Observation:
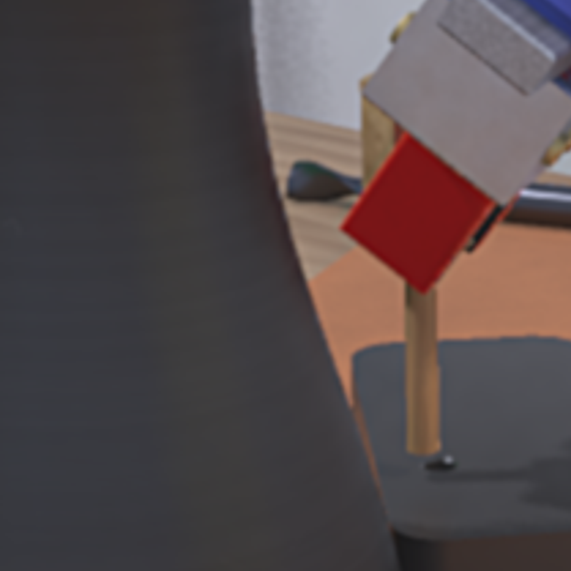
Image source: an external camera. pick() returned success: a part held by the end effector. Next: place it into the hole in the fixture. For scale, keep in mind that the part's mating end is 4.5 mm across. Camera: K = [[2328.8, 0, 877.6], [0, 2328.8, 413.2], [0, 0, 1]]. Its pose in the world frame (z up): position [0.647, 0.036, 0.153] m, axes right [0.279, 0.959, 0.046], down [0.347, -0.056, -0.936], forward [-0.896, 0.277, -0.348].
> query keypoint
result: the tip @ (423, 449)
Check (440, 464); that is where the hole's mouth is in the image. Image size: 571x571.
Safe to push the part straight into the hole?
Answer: No. Shift the part 0.23 cm right and 0.48 cm away from the camera. Then slide it straight in.

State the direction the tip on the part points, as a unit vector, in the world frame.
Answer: [0.00, 0.00, -1.00]

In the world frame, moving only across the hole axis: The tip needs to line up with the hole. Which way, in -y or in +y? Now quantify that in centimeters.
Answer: +y, 0.28 cm

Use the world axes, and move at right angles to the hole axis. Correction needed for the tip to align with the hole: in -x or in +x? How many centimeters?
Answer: -x, 0.45 cm

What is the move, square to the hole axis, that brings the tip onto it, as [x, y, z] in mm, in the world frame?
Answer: [-4.5, 2.8, 0.0]

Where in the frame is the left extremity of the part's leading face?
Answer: (407, 449)

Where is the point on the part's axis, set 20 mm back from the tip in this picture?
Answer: (420, 315)

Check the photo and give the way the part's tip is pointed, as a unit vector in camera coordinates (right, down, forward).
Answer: [-0.05, 0.94, 0.34]

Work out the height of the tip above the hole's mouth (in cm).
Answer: 0.44 cm

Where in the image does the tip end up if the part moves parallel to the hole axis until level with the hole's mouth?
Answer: (424, 477)

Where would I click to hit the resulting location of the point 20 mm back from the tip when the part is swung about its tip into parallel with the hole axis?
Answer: (420, 315)
